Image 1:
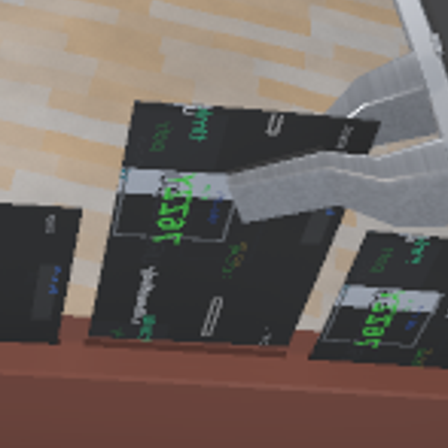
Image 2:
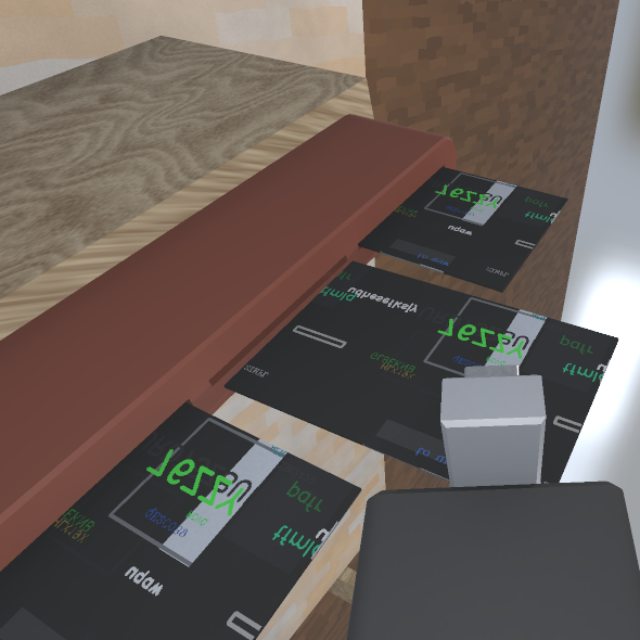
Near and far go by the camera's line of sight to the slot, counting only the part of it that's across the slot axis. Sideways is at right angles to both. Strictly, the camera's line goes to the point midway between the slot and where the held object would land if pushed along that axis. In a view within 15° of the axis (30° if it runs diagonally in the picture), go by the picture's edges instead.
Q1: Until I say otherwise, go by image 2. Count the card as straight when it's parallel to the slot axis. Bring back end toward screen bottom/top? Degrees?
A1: Toward screen bottom, 2°
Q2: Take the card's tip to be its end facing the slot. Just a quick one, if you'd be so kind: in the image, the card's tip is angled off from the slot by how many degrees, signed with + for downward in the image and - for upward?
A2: +2°
